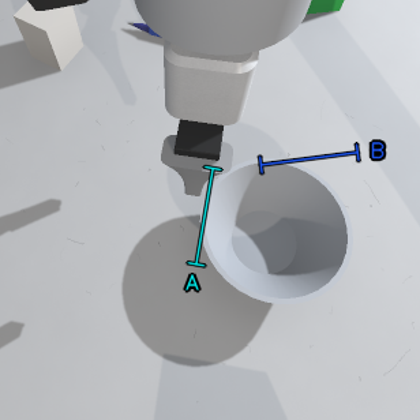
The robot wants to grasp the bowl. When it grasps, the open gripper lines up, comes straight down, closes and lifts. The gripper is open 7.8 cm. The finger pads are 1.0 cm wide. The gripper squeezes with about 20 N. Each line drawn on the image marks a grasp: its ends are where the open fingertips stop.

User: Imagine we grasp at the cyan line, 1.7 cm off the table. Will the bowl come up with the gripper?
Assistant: No
